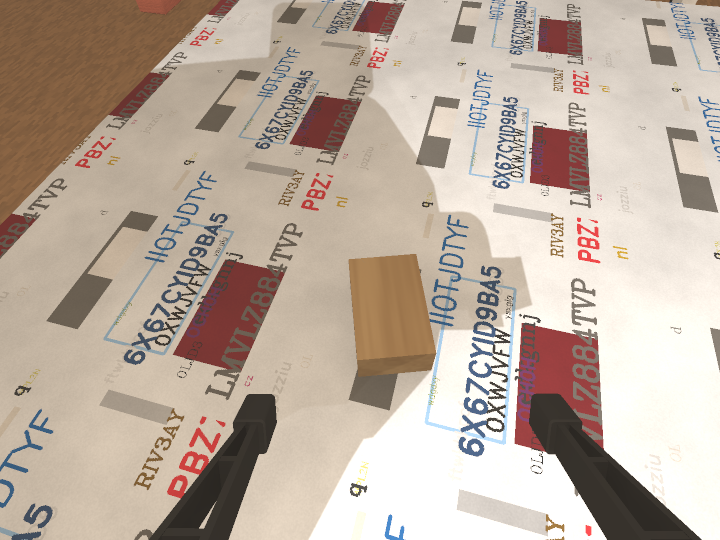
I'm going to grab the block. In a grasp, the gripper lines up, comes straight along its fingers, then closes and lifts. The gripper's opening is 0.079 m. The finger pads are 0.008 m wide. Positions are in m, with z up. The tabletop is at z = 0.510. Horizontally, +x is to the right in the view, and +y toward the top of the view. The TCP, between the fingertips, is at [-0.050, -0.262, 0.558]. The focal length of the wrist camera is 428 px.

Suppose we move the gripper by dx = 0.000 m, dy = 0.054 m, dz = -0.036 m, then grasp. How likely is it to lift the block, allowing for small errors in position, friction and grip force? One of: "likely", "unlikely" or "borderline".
likely

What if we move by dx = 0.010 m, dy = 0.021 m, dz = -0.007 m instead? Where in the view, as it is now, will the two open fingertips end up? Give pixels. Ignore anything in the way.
[313, 356] and [537, 355]

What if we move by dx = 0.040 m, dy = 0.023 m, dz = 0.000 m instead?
[399, 341] and [631, 340]

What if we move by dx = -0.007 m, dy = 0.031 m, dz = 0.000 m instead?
[265, 322] and [488, 321]
